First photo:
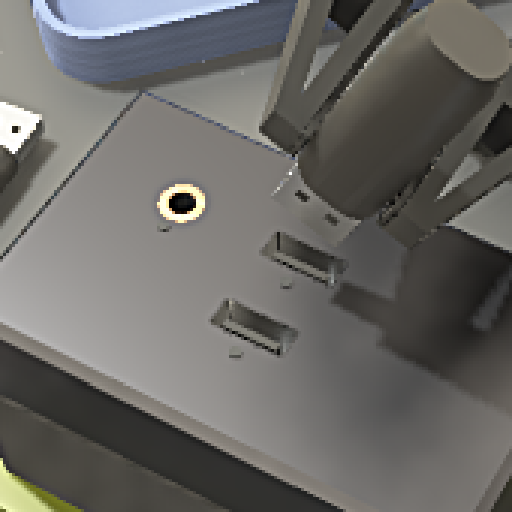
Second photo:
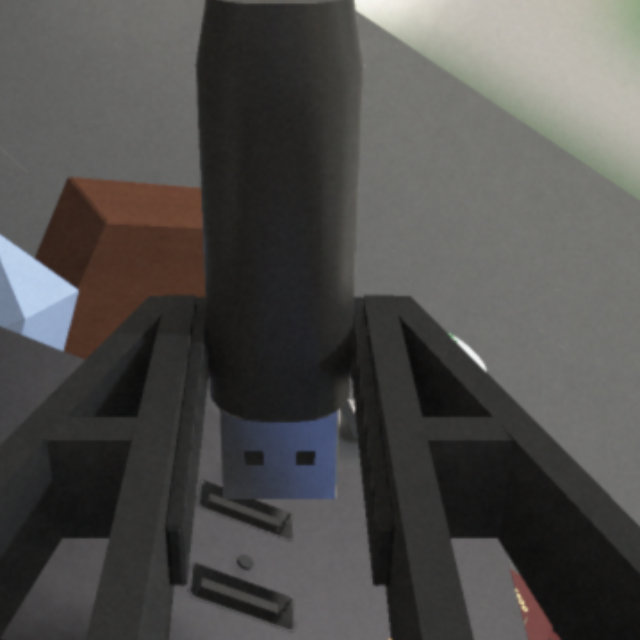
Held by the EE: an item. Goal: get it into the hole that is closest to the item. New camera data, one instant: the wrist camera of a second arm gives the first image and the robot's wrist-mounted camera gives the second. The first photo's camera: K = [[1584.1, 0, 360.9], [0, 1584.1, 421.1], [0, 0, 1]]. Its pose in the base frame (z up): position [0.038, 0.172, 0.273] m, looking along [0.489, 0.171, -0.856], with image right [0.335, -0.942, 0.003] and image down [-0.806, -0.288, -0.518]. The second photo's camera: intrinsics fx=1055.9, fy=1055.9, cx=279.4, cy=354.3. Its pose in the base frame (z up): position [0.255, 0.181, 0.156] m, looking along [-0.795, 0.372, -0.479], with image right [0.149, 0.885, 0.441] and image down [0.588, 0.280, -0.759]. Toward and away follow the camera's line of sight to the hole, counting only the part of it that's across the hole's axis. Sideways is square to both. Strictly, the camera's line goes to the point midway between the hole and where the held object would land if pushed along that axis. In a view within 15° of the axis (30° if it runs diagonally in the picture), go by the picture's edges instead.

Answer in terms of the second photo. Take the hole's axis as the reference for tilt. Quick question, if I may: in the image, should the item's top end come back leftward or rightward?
It should come back 24° rightward.
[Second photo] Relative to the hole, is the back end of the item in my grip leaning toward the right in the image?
No
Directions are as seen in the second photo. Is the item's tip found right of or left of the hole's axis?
left
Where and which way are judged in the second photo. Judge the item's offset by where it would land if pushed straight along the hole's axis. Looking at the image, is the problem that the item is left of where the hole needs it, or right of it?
It's left of it.
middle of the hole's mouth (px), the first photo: (303, 258)
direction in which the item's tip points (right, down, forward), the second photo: [0.00, 0.85, 0.53]
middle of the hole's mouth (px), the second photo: (243, 596)
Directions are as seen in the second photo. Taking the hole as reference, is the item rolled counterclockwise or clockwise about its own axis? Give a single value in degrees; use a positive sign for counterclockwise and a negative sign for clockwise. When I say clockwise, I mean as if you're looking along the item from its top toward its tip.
0
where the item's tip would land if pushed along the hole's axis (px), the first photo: (313, 273)
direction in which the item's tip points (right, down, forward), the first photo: [-0.39, 0.28, 0.88]
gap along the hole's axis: 14.8 mm
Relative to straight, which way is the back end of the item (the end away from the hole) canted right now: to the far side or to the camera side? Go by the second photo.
Camera side
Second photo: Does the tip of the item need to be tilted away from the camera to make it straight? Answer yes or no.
no
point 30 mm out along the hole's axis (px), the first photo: (297, 127)
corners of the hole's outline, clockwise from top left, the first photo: (277, 231), (347, 263), (331, 286), (260, 254)
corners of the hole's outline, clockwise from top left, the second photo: (193, 562), (292, 598), (293, 631), (190, 595)
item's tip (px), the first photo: (310, 212)
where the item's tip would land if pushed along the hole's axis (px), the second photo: (222, 578)
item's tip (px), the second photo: (279, 487)
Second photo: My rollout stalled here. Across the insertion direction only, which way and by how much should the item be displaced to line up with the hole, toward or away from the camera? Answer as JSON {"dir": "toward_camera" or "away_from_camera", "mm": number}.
{"dir": "toward_camera", "mm": 0.7}
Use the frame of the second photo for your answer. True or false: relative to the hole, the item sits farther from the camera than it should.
True
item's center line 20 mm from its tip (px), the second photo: (279, 326)
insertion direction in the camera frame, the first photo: [0.00, 0.52, 0.86]
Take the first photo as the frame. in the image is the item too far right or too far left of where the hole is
too far right
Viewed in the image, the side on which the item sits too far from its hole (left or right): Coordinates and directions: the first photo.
Right
